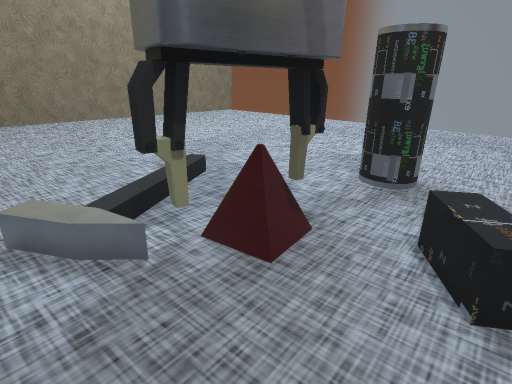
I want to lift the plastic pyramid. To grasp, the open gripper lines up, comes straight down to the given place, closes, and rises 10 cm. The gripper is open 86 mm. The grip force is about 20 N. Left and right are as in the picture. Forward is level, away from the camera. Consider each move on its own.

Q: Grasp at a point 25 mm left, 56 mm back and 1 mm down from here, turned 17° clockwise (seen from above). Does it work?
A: No

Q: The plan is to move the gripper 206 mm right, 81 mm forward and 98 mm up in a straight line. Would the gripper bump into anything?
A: Yes.

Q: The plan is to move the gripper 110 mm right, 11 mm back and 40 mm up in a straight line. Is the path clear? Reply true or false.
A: false
